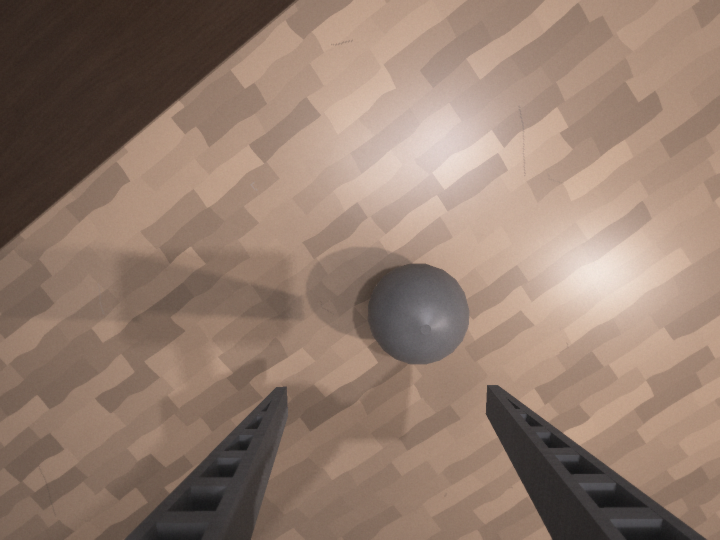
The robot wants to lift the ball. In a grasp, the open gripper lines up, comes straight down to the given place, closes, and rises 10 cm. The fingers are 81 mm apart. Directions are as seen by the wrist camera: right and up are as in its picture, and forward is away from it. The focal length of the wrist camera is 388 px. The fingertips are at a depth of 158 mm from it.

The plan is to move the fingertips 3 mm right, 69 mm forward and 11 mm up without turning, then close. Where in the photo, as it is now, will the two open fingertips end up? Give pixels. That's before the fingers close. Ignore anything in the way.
(314, 343) and (453, 341)

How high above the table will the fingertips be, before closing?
24 mm

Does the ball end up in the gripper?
No.

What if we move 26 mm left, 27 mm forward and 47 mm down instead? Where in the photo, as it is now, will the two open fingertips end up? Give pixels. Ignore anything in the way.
(243, 481) and (412, 479)

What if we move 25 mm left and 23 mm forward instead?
(243, 384) and (417, 383)
